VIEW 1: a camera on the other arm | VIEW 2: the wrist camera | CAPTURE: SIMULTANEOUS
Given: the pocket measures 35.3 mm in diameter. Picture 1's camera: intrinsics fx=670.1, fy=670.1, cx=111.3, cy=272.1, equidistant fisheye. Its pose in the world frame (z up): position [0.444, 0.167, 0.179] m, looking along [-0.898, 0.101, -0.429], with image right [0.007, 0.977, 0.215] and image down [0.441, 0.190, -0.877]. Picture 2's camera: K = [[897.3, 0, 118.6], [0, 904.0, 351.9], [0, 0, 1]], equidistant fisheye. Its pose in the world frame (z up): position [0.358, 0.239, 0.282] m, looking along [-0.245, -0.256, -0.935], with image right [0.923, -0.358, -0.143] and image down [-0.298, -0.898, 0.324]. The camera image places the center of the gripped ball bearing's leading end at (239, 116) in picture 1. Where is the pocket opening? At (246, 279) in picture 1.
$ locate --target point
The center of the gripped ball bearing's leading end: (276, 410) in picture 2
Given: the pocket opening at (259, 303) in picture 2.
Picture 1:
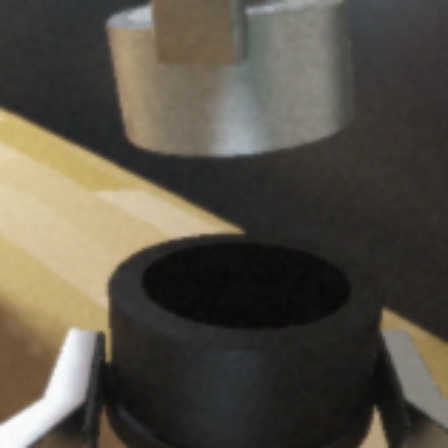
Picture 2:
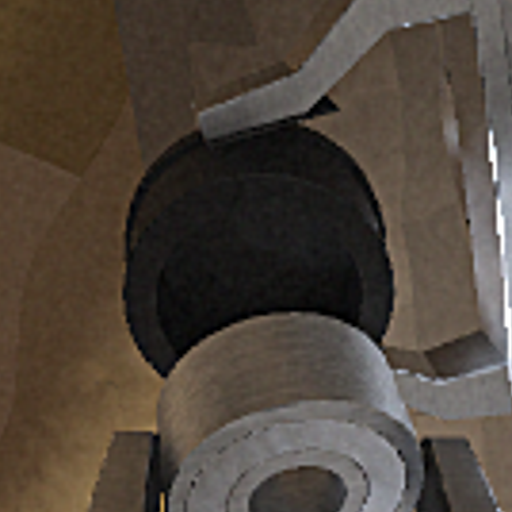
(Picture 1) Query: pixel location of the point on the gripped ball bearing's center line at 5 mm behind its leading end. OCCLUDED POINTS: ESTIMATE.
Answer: (236, 84)

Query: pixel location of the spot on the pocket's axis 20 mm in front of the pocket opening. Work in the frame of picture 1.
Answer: (250, 162)

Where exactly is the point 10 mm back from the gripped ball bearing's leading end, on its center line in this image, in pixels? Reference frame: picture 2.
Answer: (288, 460)

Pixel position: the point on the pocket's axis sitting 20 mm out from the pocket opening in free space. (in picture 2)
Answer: (264, 371)

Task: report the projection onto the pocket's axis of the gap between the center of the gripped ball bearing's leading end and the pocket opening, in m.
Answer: 0.0276 m

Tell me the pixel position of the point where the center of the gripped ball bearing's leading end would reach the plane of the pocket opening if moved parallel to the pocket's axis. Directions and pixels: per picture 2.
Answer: (268, 311)

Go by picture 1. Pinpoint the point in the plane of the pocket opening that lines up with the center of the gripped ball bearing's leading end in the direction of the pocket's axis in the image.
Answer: (235, 282)

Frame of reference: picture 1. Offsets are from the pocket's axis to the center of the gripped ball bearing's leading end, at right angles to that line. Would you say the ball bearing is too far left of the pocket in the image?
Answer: Yes

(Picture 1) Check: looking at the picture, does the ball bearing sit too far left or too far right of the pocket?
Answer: Too far left

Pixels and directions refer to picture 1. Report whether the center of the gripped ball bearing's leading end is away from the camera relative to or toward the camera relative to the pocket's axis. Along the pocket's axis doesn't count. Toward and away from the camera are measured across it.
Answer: toward

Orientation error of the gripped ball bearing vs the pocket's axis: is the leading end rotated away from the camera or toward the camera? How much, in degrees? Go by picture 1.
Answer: away, 6°

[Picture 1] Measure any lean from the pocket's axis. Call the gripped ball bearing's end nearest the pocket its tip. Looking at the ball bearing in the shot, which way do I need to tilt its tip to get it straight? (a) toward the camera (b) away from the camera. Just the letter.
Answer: a

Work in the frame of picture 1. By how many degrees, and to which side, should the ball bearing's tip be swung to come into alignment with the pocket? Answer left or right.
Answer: 7 degrees, left

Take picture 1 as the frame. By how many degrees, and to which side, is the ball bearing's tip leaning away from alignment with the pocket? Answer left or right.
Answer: 7 degrees, right

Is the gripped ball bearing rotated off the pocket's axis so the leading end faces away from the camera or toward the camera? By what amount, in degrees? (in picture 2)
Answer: toward, 6°
